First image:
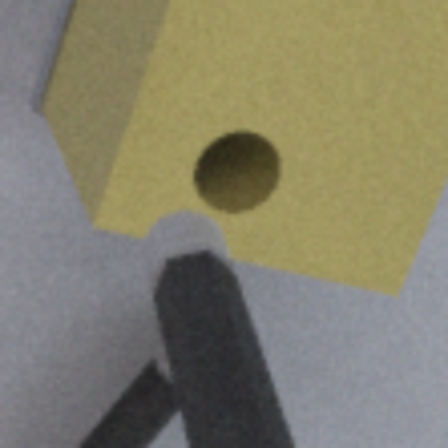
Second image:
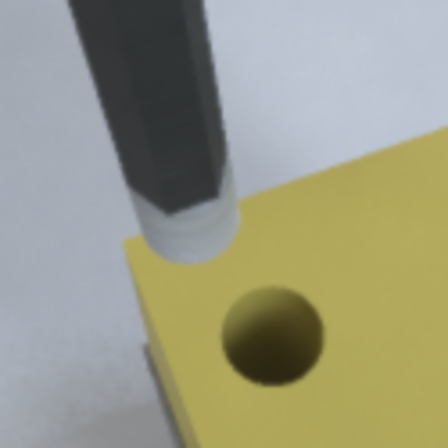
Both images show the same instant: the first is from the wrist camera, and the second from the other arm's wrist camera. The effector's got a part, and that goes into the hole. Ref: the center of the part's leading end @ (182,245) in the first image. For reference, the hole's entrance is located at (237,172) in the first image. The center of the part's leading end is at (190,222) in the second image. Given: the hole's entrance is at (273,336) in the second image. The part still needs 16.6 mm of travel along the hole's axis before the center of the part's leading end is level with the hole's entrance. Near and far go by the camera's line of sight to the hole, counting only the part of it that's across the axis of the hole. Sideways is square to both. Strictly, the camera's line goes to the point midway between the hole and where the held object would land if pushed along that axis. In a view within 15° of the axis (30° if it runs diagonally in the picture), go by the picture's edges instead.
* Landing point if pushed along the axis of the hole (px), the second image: (196,274)

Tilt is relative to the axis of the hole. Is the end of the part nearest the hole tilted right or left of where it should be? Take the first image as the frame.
right

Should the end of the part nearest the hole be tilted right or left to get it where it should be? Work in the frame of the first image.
left
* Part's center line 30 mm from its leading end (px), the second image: (152,62)
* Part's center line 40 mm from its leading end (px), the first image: (228,403)
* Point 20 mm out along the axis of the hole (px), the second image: (275,279)
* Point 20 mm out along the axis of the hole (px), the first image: (278,233)
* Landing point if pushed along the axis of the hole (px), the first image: (155,193)
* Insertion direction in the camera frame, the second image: [-0.07, 0.21, 0.98]
